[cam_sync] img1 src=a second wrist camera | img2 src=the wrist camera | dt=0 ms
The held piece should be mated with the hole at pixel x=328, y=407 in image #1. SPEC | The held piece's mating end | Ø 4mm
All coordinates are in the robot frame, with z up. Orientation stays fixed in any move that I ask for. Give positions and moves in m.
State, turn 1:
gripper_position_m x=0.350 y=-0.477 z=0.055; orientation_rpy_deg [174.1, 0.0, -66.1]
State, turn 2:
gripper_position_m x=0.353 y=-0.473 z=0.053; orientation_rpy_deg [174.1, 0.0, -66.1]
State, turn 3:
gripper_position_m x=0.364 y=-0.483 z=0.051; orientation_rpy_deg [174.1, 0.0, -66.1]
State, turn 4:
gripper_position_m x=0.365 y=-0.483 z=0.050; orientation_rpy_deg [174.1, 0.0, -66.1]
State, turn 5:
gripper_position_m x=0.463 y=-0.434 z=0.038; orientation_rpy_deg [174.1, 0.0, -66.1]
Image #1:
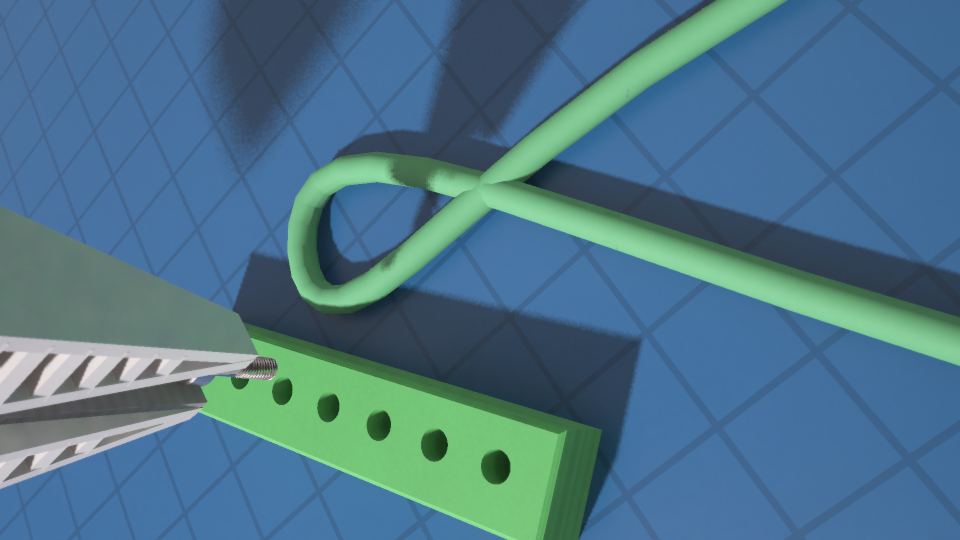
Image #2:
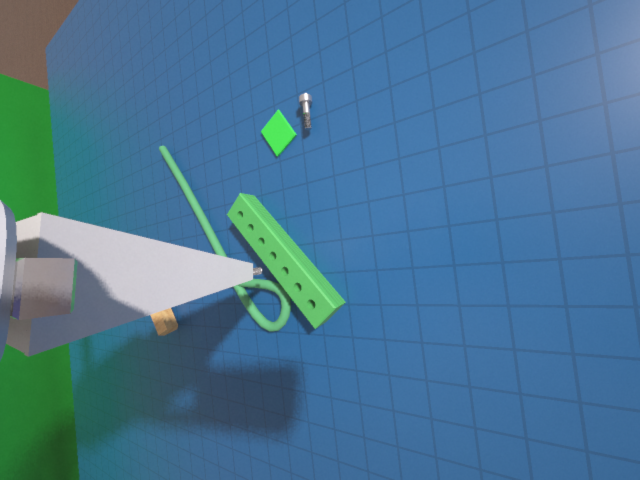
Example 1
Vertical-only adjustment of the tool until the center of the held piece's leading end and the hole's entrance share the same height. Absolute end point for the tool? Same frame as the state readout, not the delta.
x=0.463 y=-0.434 z=0.027

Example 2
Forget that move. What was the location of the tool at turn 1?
x=0.350 y=-0.477 z=0.055

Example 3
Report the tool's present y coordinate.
-0.434 m

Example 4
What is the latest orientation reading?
[174.1, 0.0, -66.1]

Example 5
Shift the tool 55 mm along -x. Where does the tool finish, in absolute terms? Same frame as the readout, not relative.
x=0.408 y=-0.434 z=0.038
